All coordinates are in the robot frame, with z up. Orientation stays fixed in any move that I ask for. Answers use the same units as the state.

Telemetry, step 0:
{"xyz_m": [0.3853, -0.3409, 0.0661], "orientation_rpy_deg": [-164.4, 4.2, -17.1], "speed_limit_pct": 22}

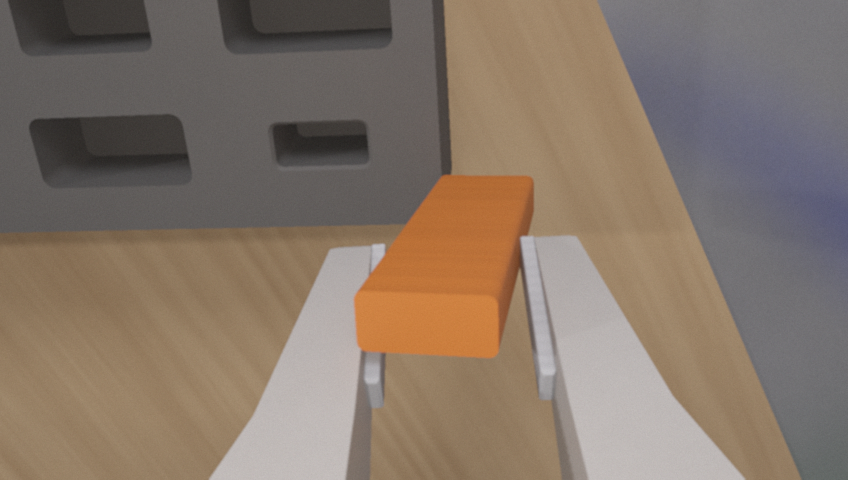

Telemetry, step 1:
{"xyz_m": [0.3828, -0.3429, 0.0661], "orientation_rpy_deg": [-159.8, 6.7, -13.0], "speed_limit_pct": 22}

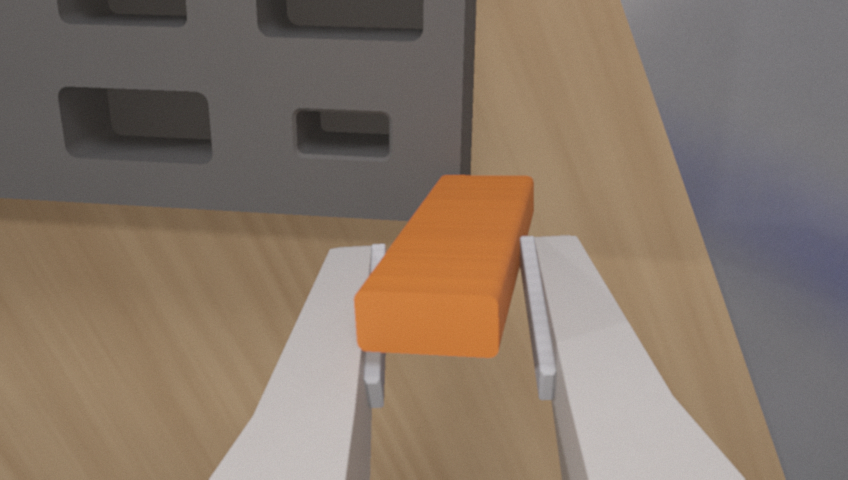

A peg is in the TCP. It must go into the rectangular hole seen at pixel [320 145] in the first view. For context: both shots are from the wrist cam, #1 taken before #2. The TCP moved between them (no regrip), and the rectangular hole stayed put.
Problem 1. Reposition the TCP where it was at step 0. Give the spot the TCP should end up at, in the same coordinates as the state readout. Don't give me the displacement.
[0.3853, -0.3409, 0.0661]
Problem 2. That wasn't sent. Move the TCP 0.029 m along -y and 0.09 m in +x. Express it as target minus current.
[0.0900, -0.0290, 0.0000]
